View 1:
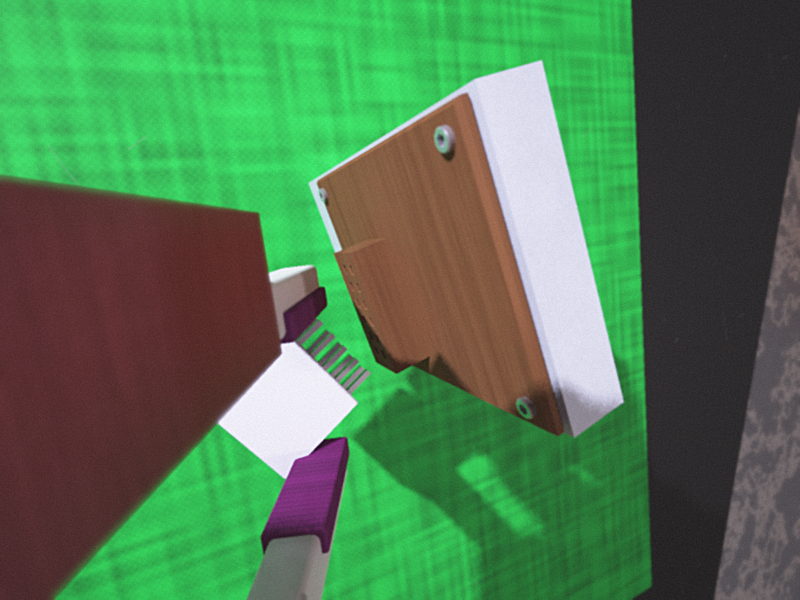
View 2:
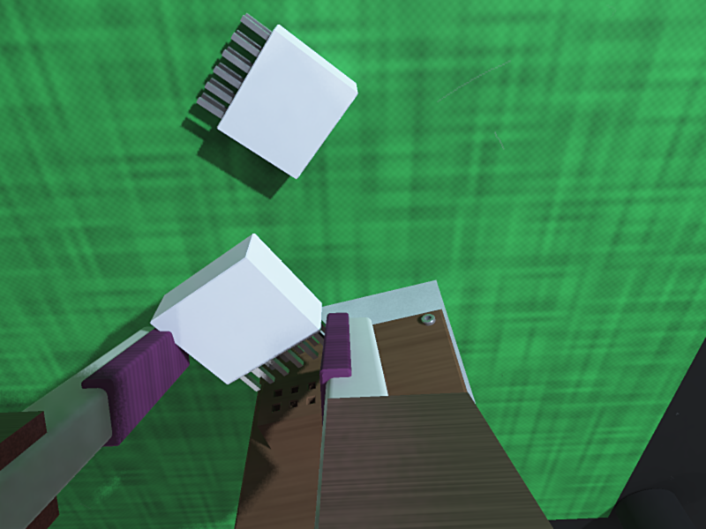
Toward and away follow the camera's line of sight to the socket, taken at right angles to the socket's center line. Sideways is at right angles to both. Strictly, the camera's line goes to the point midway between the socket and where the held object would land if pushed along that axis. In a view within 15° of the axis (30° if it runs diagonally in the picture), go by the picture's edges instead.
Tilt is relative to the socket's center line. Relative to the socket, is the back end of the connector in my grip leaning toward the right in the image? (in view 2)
No
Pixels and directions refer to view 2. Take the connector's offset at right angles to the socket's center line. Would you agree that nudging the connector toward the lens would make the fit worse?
No
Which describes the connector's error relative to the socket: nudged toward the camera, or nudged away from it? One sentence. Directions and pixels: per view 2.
It's nudged away from the camera.
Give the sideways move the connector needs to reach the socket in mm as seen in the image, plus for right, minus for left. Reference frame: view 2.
+2.8 mm
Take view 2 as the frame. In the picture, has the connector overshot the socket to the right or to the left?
It has overshot to the left.
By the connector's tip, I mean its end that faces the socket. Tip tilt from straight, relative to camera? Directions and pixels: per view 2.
9° toward the camera.
